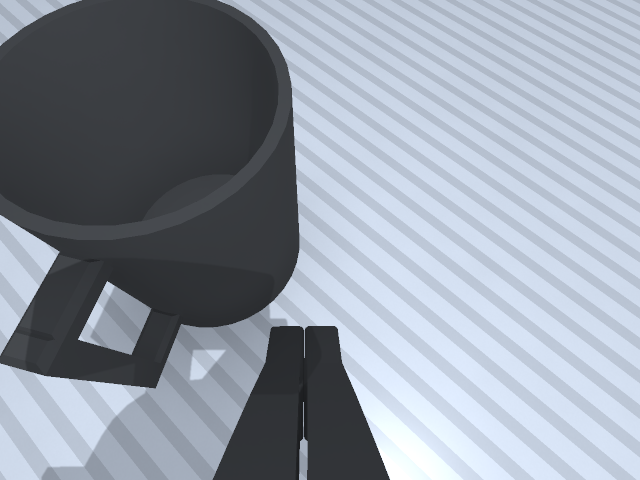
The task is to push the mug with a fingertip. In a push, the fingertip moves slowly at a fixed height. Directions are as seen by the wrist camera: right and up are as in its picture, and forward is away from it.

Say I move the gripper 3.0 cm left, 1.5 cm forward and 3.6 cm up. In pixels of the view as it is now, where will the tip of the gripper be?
(210, 223)

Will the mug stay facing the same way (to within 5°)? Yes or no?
Yes

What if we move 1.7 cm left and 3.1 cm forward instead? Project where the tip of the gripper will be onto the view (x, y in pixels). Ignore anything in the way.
(261, 325)

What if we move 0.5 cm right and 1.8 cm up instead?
(322, 285)
